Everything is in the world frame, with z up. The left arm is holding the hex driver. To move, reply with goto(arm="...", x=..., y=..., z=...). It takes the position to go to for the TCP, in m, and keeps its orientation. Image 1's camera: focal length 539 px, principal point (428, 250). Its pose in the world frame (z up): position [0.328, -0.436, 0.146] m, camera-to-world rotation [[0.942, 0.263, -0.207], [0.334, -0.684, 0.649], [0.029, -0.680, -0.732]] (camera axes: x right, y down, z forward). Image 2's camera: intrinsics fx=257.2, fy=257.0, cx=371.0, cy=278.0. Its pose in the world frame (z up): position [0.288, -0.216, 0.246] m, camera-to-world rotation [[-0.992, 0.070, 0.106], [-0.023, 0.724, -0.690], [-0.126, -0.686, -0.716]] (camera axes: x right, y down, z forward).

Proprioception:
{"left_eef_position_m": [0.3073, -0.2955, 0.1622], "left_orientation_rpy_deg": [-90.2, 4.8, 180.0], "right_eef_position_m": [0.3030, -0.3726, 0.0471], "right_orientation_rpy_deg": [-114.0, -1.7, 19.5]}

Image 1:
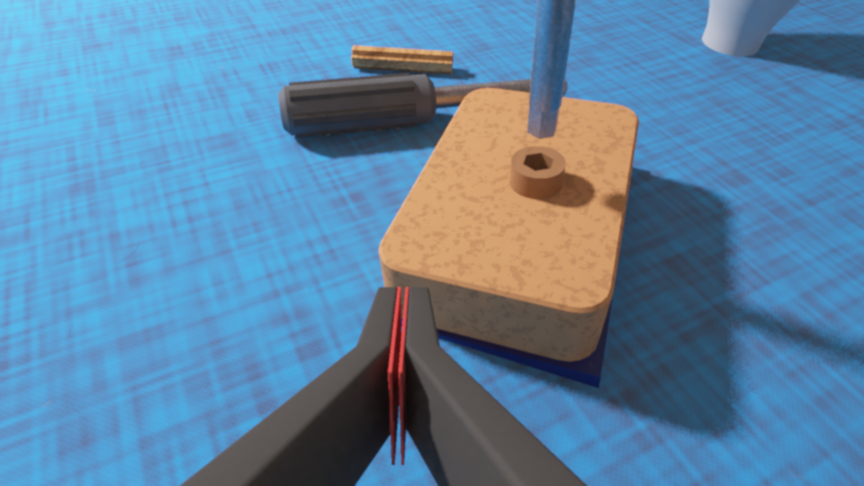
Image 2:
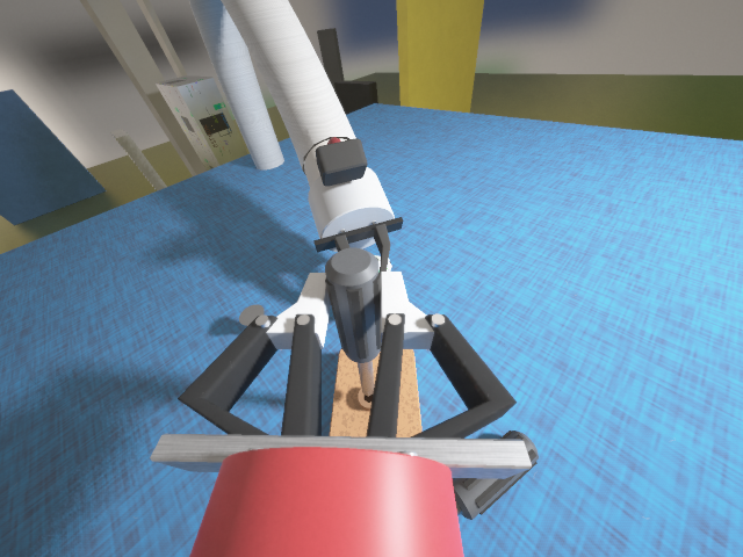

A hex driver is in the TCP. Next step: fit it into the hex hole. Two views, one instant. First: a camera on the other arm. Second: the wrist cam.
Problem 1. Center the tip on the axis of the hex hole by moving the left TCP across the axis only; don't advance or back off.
goto(arm="left", x=0.3073, y=-0.2953, z=0.1622)
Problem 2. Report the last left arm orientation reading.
[-90.2, 4.8, 180.0]
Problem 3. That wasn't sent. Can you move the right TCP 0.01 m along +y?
goto(arm="right", x=0.3030, y=-0.3626, z=0.0471)
